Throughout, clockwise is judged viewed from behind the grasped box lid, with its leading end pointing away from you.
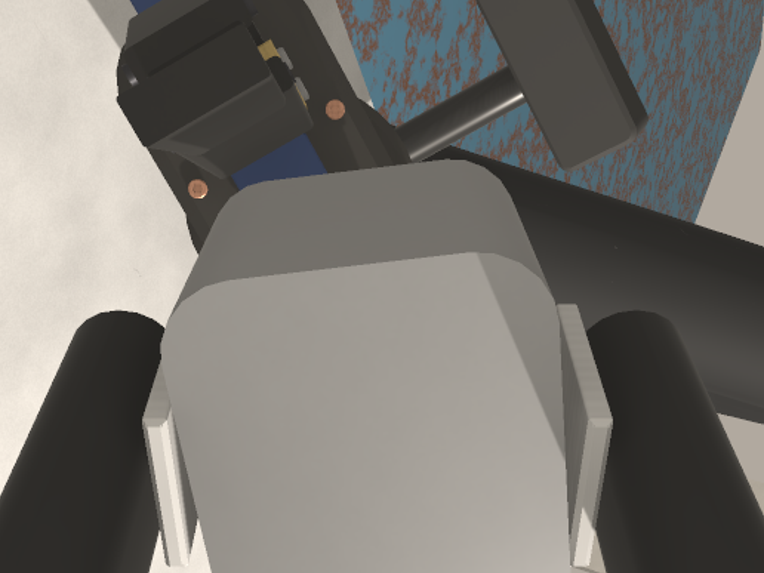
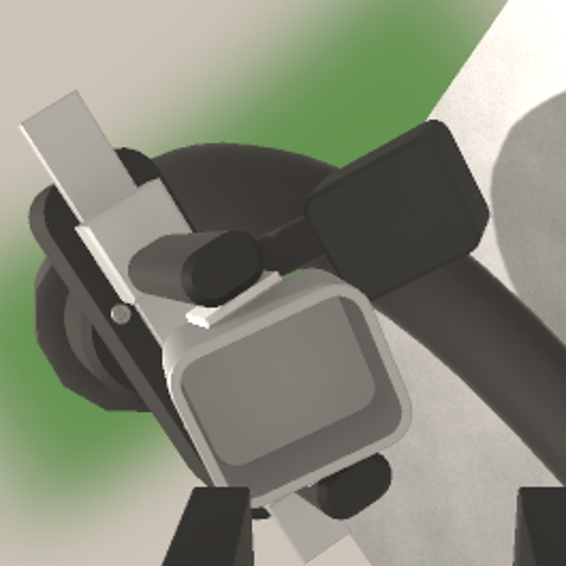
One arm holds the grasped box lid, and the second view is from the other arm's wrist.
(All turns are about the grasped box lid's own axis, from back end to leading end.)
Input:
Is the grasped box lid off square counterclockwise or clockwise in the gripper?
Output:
Counterclockwise
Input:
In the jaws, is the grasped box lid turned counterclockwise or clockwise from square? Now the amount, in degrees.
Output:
Counterclockwise, 7°
